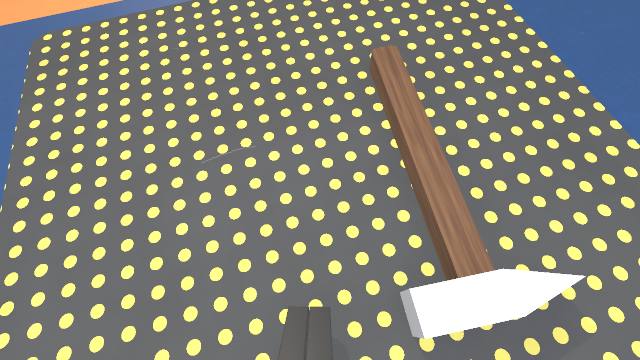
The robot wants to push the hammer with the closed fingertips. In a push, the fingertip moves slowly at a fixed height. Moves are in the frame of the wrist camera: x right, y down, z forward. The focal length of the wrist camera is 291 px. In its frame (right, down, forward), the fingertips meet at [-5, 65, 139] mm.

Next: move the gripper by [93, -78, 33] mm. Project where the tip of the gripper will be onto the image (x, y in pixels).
[468, 158]

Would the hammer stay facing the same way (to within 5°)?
No

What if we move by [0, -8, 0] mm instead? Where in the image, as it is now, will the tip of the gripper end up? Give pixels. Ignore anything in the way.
[309, 298]

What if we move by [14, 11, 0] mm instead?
[338, 338]

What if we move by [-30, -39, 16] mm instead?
[254, 227]
